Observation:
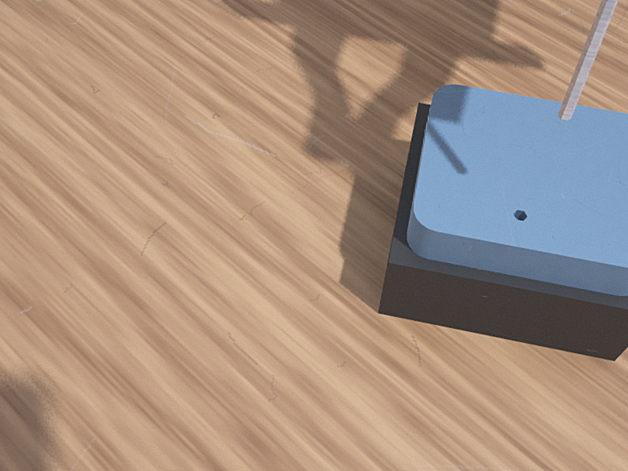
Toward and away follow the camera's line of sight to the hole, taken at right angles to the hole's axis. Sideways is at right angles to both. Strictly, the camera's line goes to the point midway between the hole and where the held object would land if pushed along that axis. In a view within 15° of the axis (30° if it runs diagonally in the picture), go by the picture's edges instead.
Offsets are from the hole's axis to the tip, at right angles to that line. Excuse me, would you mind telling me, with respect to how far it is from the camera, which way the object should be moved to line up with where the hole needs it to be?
Nearer the camera
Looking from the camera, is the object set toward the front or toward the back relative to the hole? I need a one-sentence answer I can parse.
It is set toward the back.
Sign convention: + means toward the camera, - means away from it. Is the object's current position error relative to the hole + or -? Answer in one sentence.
The error is -.
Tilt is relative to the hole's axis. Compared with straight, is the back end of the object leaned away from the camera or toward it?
Away from the camera
